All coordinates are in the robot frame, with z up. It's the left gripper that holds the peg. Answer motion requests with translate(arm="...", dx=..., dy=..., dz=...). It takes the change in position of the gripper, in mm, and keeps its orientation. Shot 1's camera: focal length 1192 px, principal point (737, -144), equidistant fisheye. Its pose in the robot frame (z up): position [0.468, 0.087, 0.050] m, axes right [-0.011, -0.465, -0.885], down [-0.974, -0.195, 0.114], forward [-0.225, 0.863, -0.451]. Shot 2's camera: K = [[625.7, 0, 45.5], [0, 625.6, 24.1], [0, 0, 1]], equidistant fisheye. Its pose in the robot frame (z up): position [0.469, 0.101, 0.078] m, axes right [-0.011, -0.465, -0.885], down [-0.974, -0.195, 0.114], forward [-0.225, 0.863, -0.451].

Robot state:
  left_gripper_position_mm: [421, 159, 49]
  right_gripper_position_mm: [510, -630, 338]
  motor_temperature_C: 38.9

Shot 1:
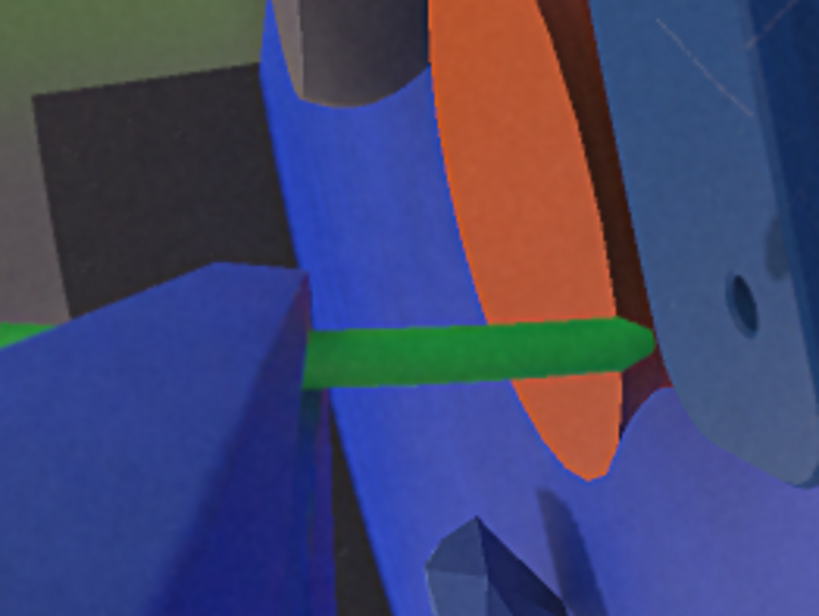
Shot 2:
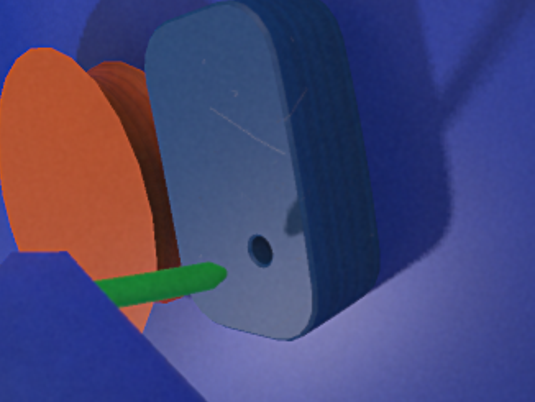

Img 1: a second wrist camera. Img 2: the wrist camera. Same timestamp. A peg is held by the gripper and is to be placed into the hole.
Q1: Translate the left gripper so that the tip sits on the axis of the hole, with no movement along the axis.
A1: translate(arm="left", dx=1, dy=0, dz=0)
